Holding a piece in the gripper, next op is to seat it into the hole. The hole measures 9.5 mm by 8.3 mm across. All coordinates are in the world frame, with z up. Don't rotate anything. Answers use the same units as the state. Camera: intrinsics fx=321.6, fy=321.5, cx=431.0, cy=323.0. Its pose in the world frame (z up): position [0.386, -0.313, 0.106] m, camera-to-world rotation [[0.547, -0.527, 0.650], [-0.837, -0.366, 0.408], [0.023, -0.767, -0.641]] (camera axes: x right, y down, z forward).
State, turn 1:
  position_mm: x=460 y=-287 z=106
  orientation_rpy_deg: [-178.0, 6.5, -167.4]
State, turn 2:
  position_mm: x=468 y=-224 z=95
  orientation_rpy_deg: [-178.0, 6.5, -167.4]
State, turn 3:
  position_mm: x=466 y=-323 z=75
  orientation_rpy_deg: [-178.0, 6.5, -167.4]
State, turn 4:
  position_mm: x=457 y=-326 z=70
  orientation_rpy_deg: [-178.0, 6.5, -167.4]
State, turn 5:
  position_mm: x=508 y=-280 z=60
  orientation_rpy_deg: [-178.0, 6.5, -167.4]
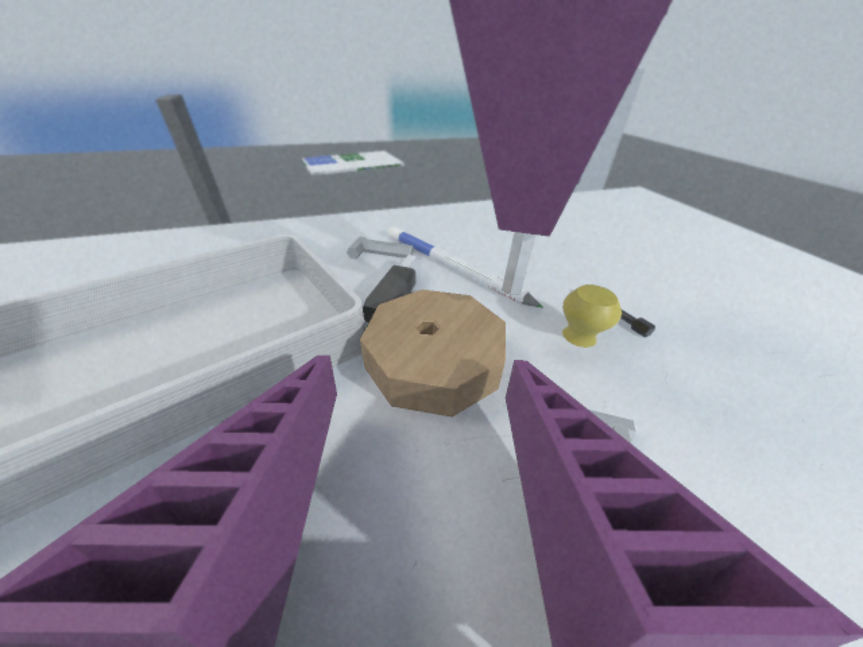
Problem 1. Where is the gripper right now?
x=508 y=-280 z=60

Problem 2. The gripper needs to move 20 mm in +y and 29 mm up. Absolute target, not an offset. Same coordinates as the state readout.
x=508 y=-260 z=89

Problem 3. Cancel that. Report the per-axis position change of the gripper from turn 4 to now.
x=51 y=46 z=-10

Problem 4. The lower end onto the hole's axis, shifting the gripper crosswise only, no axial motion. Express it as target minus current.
x=-24 y=25 z=0
